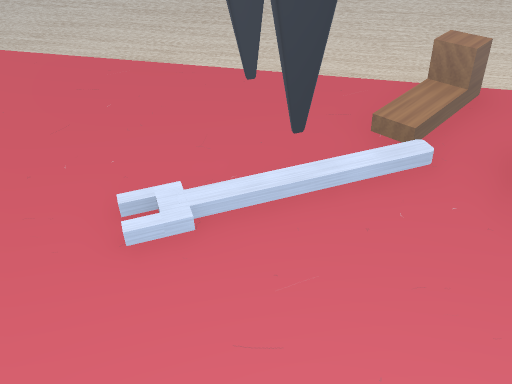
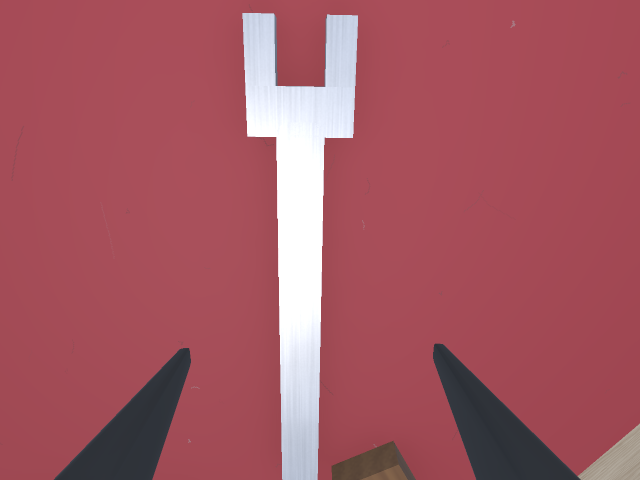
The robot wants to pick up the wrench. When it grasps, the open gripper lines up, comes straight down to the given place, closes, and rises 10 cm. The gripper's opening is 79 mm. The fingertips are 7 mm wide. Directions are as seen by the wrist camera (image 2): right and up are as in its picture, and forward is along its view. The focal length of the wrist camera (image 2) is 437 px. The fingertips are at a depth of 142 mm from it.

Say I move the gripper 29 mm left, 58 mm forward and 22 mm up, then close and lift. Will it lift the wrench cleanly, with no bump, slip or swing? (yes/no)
yes
